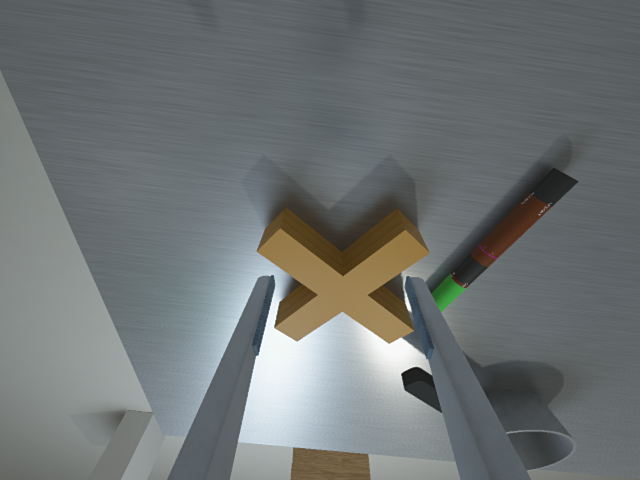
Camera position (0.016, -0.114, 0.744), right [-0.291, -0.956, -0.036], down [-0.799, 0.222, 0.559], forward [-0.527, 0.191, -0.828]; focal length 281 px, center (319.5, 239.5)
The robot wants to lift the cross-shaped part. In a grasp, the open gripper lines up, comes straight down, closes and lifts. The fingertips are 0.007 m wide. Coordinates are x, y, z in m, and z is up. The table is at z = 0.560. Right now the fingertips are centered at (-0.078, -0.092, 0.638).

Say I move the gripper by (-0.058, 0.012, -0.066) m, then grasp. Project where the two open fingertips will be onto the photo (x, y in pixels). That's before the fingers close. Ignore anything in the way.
(301, 279) and (382, 280)

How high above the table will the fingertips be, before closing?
0.013 m

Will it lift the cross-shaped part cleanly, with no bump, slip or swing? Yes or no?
Yes
